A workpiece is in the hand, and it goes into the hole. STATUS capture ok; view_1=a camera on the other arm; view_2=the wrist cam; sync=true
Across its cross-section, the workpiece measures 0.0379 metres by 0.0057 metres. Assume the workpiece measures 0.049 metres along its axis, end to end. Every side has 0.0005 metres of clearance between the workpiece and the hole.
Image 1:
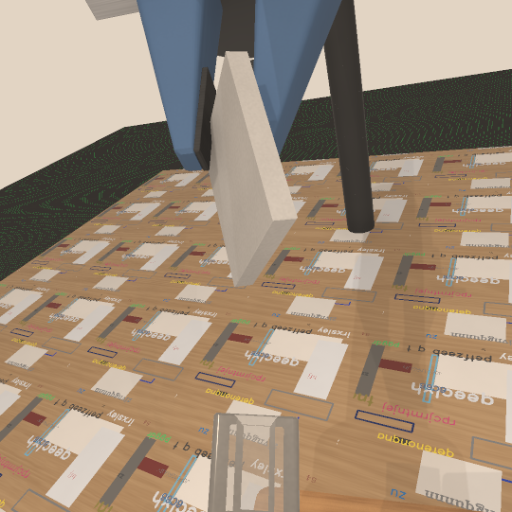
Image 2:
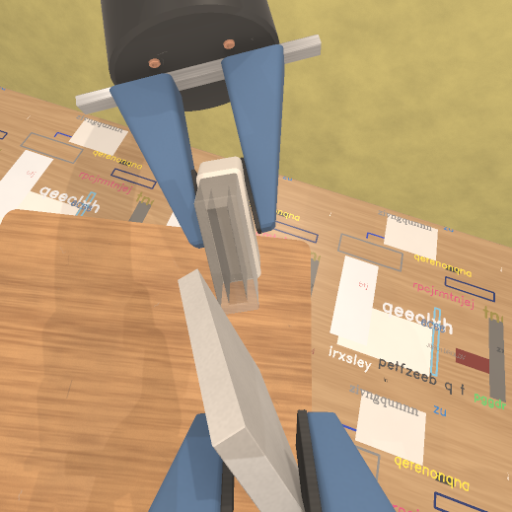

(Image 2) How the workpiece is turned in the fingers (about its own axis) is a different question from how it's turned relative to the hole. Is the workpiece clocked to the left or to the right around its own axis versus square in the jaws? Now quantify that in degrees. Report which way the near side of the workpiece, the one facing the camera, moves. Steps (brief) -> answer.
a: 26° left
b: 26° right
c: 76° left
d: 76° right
Across its leading end, its midline runs from [211, 332] to [230, 321]
Square in the fingers, that would run from [210, 328] to [231, 325]
So it's rolled about 26° to the left
Final answer: a
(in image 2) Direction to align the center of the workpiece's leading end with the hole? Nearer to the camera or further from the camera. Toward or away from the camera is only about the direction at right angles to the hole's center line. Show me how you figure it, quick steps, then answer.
Image 2: leading end at [220, 326], hole at [227, 258]
Image 1: leading end at [261, 258], hole at [256, 421]
Let g be the gap along the axis, d the offset away from image 2's camera, and s the offset to the right in image 2
s ≈ -0.8 mm
In image 2 it looks 17.9 mm out along the axis: 0.53 g + 0.85 d = 17.9
In image 1 it looks 38.1 mm out along the axis: 1.0 g - 0.05 d - 0.01 s = 38.1
Solving: g = 38.0 mm, d = -2.6 mm
Final answer: further
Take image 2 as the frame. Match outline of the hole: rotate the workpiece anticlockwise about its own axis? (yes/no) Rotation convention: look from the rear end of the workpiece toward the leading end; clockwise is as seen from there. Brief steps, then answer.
Across its leading end, its midline runs from [211, 332] to [230, 321]
Matched to the hole, that would run from [210, 330] to [230, 323]
So it's rolled about 15° anticlockwise
Final answer: no
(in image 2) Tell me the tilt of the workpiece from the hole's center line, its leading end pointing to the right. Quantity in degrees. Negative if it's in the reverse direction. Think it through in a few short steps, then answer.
Leading end at [220, 326]
30 mm back along its center line: [249, 416]
If it were straight, that would be at [213, 428]
The difference has a component of 35.4 px to the right
At about 4.89 px/mm, that's 35.4 / 4.89 = 7.2 mm
Its rear end leans asin(7.2 / 30) = 14° that way, so its leading end points to the left
Final answer: -14
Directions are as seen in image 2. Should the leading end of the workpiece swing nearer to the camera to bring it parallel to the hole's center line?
yes
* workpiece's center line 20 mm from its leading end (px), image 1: [243, 190]
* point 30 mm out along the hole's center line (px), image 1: [260, 292]
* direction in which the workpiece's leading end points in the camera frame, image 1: [0.20, 0.91, -0.37]
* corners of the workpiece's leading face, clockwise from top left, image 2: [177, 279], [197, 268], [259, 368], [241, 379]
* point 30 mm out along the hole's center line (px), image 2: [224, 315]
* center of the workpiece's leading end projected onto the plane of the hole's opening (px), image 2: [226, 251]
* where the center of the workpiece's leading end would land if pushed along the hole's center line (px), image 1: [256, 420]
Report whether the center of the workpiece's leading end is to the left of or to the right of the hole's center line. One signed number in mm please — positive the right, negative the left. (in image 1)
0.1
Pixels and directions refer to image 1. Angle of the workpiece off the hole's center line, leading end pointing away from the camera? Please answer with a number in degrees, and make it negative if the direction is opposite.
1
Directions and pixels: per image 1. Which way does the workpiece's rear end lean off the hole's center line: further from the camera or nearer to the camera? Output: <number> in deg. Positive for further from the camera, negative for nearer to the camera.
-1
